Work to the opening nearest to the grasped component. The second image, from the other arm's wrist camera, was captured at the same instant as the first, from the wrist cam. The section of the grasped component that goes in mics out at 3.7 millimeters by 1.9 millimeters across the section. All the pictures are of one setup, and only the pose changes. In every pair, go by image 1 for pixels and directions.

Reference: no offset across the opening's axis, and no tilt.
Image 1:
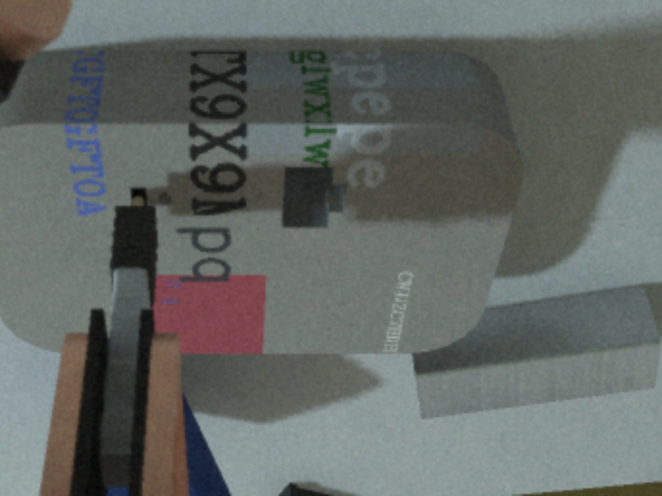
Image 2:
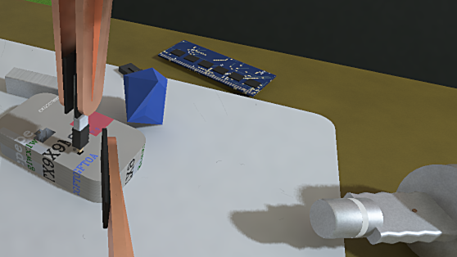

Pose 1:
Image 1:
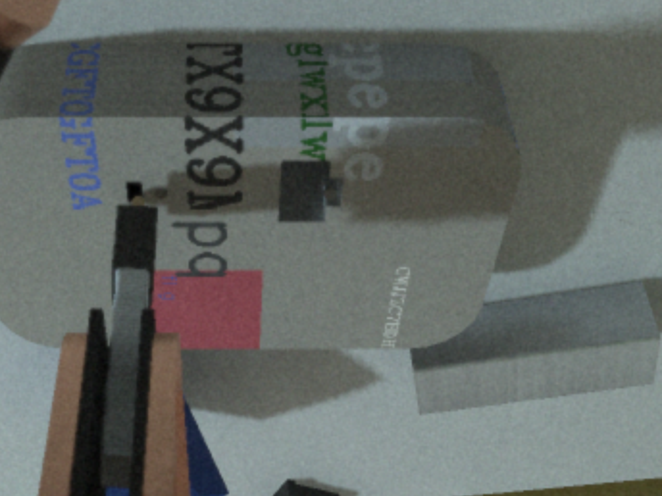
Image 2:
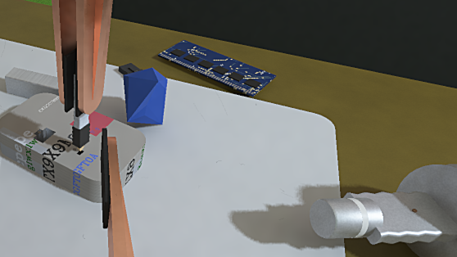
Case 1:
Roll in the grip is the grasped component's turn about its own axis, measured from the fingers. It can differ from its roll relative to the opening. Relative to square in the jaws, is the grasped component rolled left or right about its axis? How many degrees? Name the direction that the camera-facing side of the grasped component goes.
5° right
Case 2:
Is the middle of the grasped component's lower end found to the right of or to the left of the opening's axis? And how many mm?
1 mm right
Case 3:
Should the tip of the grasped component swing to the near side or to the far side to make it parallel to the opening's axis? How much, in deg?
0°
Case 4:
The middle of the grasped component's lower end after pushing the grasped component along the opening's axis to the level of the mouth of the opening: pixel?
(139, 198)
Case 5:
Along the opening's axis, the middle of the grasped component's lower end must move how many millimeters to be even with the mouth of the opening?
1 mm

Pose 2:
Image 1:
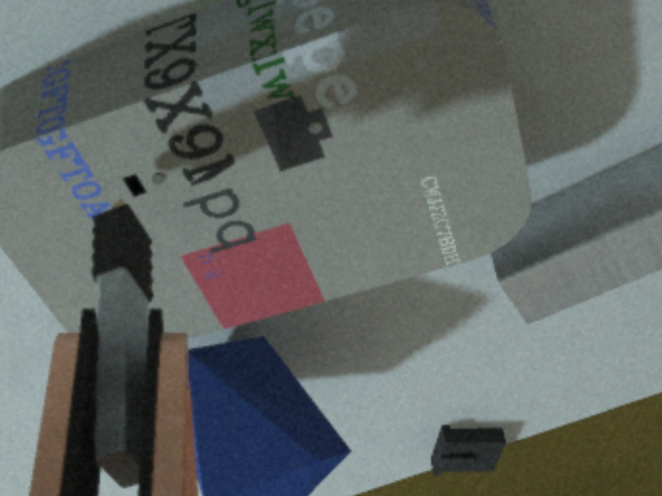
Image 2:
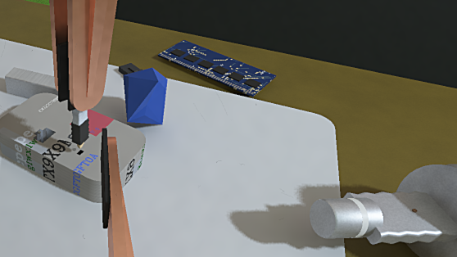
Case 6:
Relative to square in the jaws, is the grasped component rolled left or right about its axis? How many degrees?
22° left
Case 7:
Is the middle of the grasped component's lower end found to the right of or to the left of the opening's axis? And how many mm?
2 mm left
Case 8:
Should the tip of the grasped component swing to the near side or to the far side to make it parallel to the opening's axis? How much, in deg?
1° to the near side
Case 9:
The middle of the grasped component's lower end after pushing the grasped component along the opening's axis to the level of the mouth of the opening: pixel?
(123, 180)
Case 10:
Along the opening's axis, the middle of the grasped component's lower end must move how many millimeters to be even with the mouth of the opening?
5 mm
